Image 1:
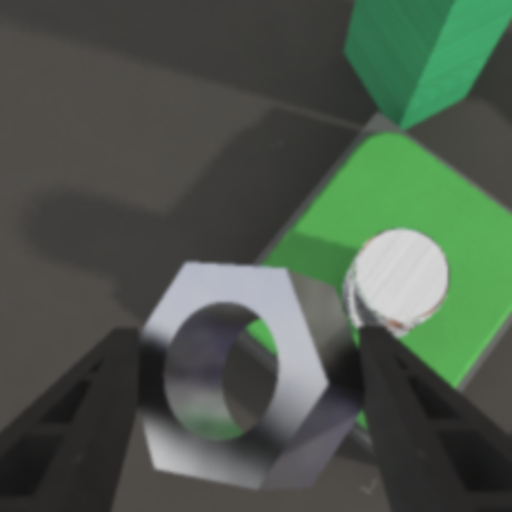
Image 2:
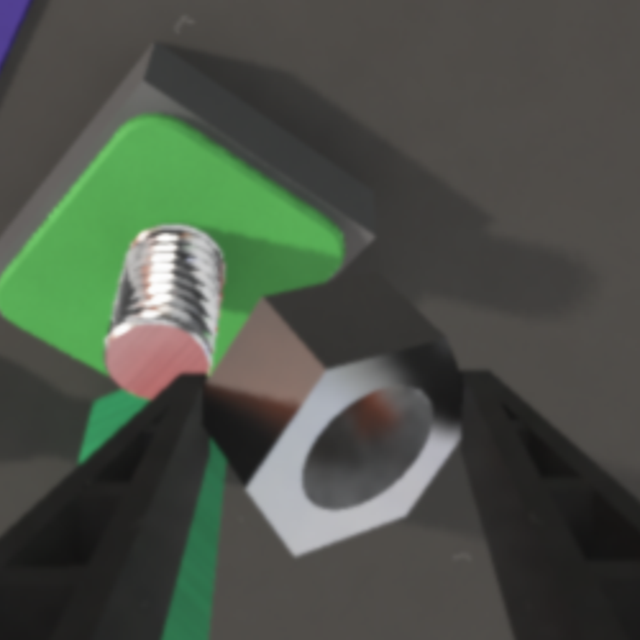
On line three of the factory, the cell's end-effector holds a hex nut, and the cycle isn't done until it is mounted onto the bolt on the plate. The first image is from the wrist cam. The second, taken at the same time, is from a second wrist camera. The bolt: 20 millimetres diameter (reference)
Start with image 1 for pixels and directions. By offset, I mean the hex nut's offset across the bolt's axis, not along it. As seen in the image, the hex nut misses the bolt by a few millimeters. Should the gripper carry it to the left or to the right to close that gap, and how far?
To the right, 27.1 mm
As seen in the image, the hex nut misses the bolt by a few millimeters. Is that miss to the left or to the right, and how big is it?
To the left, 27.1 mm
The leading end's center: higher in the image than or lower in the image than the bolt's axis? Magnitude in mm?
Lower, 23.3 mm
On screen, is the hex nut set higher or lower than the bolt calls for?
lower
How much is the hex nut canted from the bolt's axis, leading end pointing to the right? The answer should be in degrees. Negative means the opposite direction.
31
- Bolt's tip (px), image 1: (403, 272)
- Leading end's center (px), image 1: (274, 378)
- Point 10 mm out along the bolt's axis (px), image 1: (411, 262)
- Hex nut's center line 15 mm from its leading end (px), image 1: (226, 370)
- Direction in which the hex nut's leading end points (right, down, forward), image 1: [0.51, 0.25, 0.82]
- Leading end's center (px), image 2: (305, 373)
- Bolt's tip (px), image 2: (157, 362)
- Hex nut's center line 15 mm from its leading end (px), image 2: (361, 439)
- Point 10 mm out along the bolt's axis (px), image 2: (149, 402)
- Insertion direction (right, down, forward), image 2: [-0.01, -0.56, 0.83]
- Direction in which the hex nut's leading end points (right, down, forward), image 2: [-0.51, -0.48, 0.71]
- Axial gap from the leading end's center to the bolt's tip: 28.3 mm
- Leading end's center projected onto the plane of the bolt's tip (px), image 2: (308, 257)
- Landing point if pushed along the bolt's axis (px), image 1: (270, 390)
